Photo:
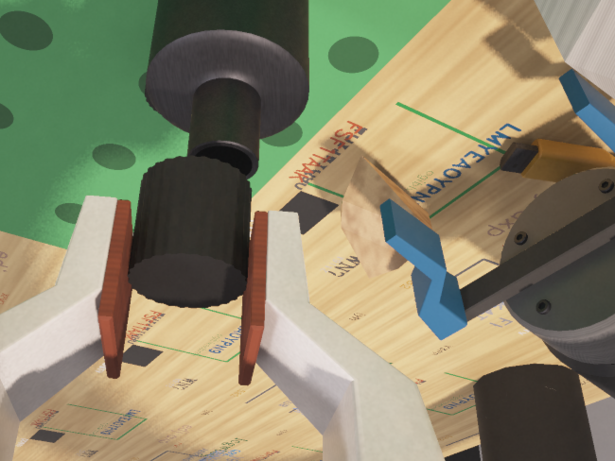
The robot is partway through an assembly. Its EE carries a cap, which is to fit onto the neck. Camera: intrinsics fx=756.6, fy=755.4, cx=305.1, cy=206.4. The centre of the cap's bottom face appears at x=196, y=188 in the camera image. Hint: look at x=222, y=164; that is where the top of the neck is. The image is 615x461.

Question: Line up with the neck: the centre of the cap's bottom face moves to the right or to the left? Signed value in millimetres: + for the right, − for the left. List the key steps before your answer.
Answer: Leading end at x=196, y=188, neck at x=222, y=164
Gap along the axis ≈ 7.3 mm
Pushed straight on, it lands at x=199, y=158
Its miss has a component of 23.4 px to the left
Scale that way ≈ 5.09 px/mm
Offset = 23.4 / 5.09 = 4.6 mm
So: +4.6
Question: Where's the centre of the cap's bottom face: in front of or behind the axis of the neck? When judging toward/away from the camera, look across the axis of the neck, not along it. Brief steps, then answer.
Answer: Leading end at x=196, y=188, neck at x=222, y=164
Gap along the axis ≈ 7.3 mm
Pushed straight on, it lands at x=199, y=158
Its miss has a component of 3.7 px toward the viewer
Scale that way ≈ 3.06 px/mm
Offset = 3.7 / 3.06 = 1.2 mm
So: In front
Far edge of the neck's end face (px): x=220, y=185
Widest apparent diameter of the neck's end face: 73 px
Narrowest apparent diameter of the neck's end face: 44 px
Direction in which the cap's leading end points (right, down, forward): [0.00, -0.84, 0.55]
